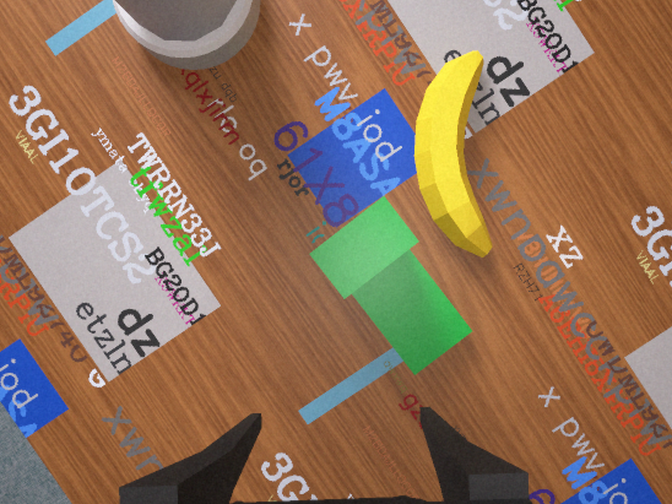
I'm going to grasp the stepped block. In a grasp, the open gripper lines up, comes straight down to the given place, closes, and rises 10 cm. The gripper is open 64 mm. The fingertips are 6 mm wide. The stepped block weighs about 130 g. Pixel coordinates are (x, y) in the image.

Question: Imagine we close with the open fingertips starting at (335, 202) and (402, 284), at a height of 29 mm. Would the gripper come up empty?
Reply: No.
